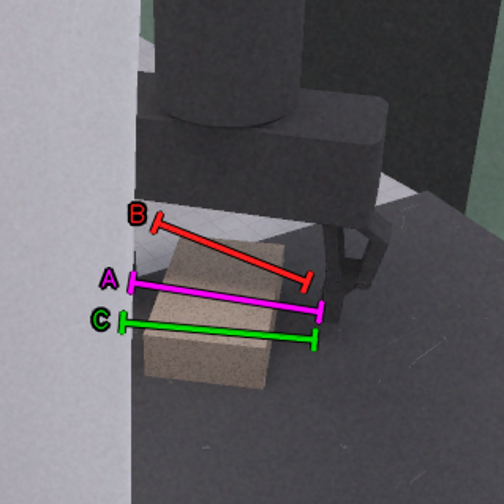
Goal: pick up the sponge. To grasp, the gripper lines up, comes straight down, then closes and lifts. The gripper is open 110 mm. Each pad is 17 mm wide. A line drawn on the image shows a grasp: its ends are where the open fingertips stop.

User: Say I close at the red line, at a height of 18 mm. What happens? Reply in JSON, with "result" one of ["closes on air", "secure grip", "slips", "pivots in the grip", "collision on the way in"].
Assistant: {"result": "slips"}
